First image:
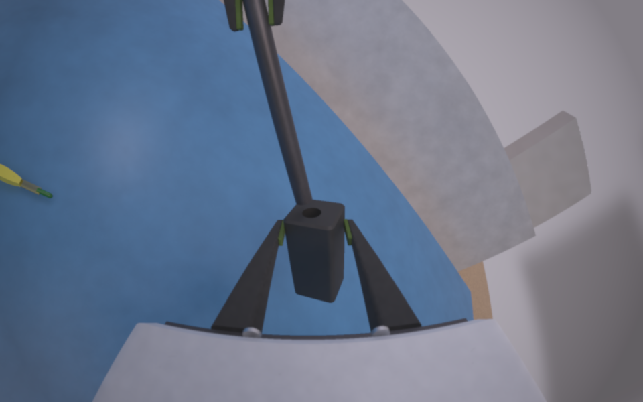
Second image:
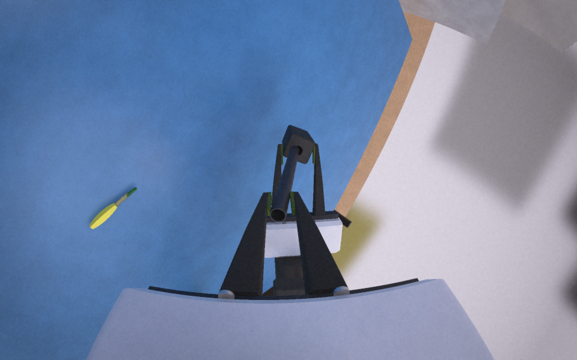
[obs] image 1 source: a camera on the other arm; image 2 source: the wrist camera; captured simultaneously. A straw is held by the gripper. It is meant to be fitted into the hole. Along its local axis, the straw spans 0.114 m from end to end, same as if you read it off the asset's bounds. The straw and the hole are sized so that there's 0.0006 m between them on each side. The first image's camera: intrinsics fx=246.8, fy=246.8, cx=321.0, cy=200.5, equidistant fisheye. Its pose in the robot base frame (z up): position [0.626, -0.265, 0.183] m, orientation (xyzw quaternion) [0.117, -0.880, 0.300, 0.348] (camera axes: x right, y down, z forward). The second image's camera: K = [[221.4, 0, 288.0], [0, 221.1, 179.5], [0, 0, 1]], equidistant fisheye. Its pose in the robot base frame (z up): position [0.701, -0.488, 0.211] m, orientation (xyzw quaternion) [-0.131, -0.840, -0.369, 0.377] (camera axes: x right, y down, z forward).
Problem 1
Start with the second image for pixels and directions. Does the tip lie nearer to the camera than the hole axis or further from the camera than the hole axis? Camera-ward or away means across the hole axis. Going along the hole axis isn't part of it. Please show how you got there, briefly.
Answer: The second image: tip at [294, 150], hole at [297, 150]
The first image: tip at [304, 200], hole at [311, 212]
Let g be the gap along the axis, d the offset away from the second image's camera, and s the offset to the right in the second image
s ≈ -2.9 mm
In the second image it looks -1.5 mm out along the axis: 0.28 g + 0.96 d + 0.02 s = -1.5
In the first image it looks 7.1 mm out along the axis: 0.85 g - 0.51 d + 0.12 s = 7.1
Solving: g = 6.7 mm, d = -3.5 mm
Final answer: nearer

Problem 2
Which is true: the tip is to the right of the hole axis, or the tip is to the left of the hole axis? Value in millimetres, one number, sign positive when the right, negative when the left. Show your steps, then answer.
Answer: Tip at [294, 150], hole at [297, 150]
Gap along the axis ≈ 6.7 mm
Pushed straight in, it lands at [294, 148]
Its miss has a component of 2.8 px to the left
Scale that way ≈ 0.94 px/mm
Offset = 2.8 / 0.94 = 3.0 mm
Final answer: -3.0

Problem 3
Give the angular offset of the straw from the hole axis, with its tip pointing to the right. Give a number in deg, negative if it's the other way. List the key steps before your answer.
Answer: Tip at [294, 150]
50 mm back along its center line: [289, 169]
If it were straight, that would be at [298, 166]
The difference has a component of 9.7 px to the left
At about 1.22 px/mm, that's 9.7 / 1.22 = 8.0 mm
Its back end leans asin(8.0 / 50) = 9° that way, so its tip points to the right
Final answer: 9
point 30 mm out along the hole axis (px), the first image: [308, 161]
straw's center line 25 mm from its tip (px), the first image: [292, 158]
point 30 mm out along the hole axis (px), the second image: [300, 159]
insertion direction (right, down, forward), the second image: [-0.04, -0.39, 0.92]
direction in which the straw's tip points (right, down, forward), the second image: [0.11, -0.44, 0.89]
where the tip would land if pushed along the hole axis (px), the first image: [305, 210]

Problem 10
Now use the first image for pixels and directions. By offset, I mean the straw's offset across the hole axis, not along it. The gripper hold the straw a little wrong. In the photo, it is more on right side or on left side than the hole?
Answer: Left side

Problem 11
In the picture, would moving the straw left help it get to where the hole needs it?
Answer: No

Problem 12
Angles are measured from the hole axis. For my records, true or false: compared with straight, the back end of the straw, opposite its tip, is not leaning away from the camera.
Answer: True

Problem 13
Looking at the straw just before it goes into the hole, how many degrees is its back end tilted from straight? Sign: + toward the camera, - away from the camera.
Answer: +3°
